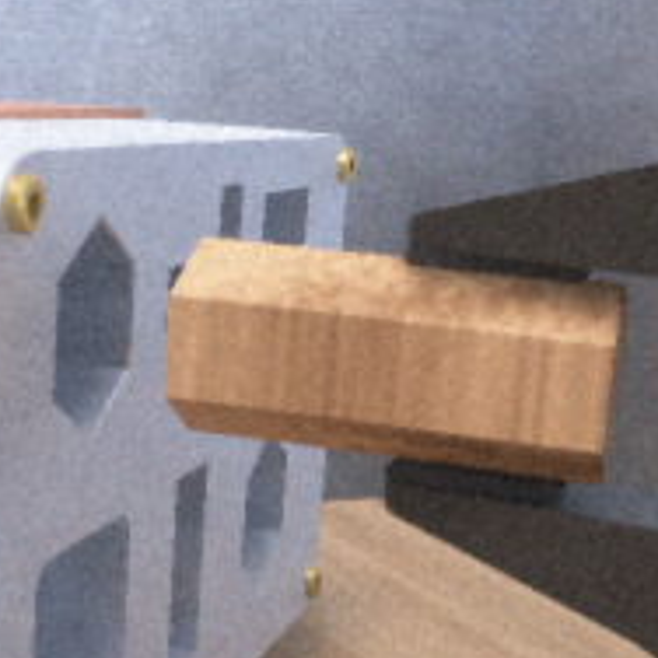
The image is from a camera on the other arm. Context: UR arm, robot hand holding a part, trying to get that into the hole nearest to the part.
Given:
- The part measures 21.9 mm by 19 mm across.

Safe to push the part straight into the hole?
Yes. It's lined up and straight, so guide it straight in.

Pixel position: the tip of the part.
(195, 334)

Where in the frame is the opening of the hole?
(96, 328)

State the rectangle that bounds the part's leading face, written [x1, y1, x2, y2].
[164, 242, 224, 426]

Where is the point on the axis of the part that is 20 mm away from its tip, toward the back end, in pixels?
(369, 355)

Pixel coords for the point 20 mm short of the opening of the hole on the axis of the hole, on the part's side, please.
(264, 347)

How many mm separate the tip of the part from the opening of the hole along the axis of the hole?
11.5 mm

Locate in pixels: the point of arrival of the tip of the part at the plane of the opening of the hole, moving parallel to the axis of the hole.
(99, 324)

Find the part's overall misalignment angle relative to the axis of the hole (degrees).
0
